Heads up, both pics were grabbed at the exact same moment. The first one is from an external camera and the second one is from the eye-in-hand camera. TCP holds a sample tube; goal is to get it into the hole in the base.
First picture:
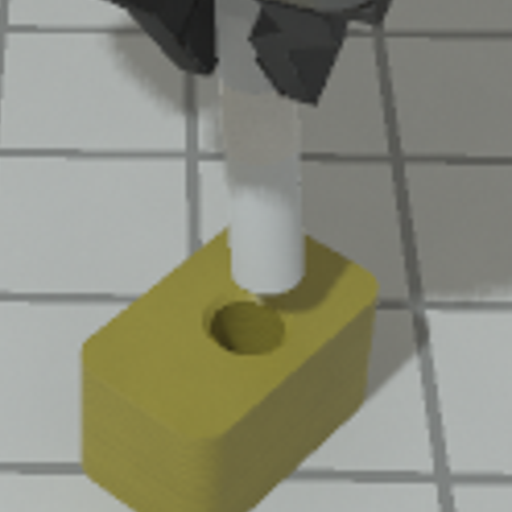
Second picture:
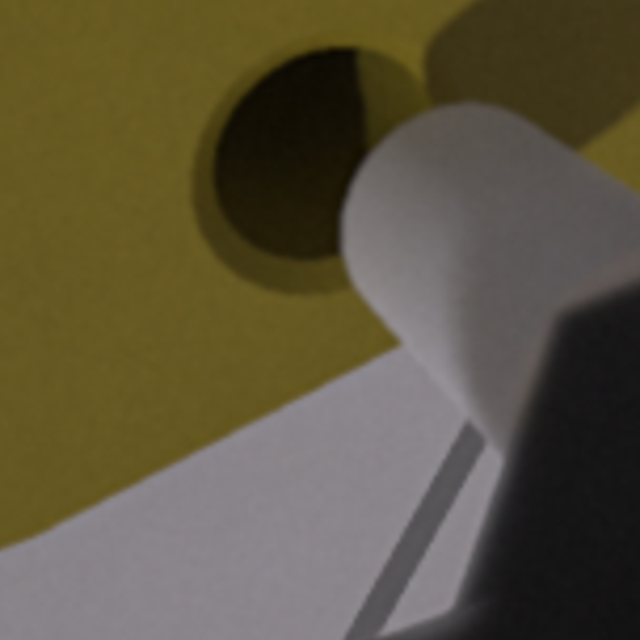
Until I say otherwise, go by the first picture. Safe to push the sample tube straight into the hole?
No. Swing the sample tube's back end 5.8° to the right and 5.1° nearer to the camera, pivoting on its tip. Move the sample tube 3.5 mm to the left and 2.9 mm nearer to the camera. Then guide it straight in.
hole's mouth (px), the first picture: (248,322)
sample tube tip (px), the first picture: (268,274)
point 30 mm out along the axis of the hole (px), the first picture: (255,221)
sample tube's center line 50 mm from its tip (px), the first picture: (257,81)
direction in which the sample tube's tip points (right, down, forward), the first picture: [0.11, 0.83, 0.54]
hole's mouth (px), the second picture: (335,163)
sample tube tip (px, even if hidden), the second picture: (453,213)
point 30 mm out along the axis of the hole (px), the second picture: (480,349)
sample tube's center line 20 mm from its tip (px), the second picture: (557,303)
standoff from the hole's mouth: 12.1 mm
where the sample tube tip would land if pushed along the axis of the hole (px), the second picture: (398,150)
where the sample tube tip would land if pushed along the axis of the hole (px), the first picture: (265,314)
